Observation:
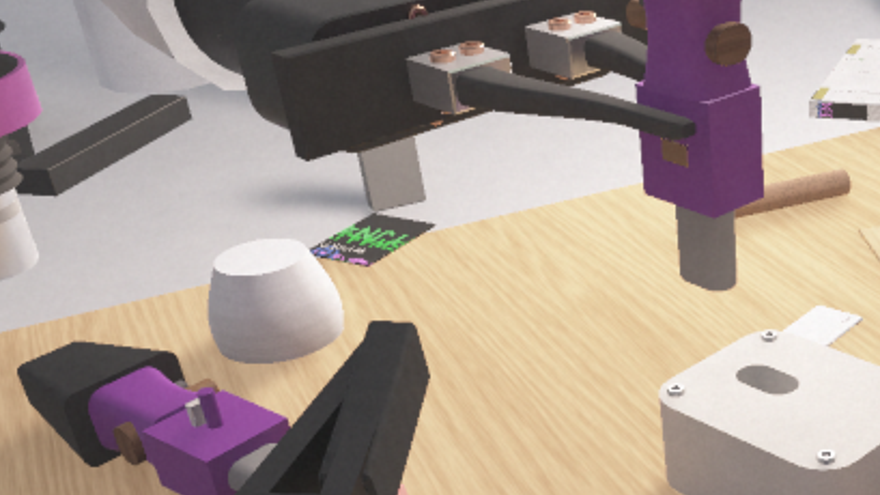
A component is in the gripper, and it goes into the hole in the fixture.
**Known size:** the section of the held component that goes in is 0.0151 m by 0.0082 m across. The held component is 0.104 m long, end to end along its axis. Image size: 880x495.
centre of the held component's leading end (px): [708, 280]
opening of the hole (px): [767, 379]
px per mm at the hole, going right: 4.2
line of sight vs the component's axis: 65°
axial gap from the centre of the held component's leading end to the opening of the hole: 24.5 mm
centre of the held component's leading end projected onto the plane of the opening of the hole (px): [714, 372]
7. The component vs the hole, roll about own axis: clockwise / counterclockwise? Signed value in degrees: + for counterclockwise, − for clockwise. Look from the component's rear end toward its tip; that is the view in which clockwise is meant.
-2
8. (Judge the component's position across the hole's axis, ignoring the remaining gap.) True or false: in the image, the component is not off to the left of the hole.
False
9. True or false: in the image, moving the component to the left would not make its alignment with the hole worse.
False
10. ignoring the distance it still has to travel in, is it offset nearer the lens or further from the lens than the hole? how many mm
further from the lens, 4.4 mm
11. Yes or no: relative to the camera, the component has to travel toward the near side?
Yes
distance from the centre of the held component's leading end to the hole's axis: 13.2 mm
